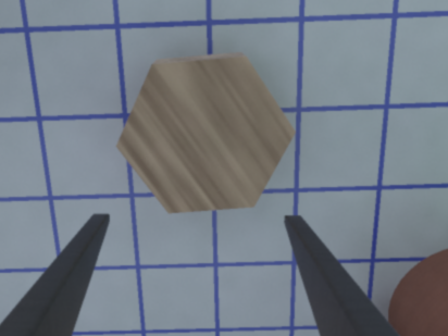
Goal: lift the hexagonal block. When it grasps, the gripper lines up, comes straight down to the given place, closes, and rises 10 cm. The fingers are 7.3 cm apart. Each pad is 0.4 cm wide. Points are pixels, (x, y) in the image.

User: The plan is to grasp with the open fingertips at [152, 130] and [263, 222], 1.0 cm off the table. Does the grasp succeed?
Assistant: No.
